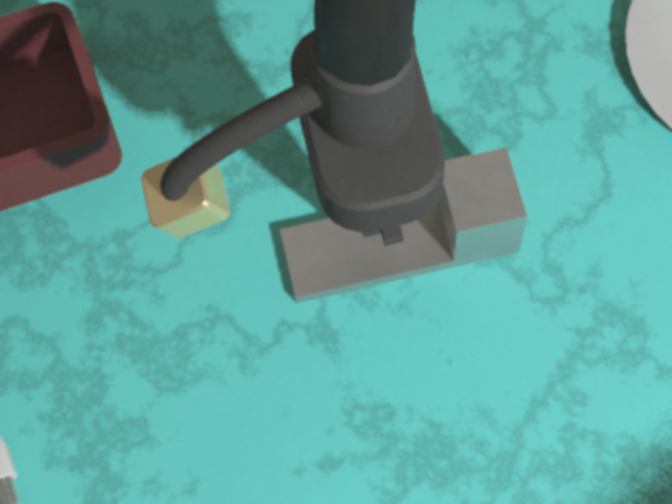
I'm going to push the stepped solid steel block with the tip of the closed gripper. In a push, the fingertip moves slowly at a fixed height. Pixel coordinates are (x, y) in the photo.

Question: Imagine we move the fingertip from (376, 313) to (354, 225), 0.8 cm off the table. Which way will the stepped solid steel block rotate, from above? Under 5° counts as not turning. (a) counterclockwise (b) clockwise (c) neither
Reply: b
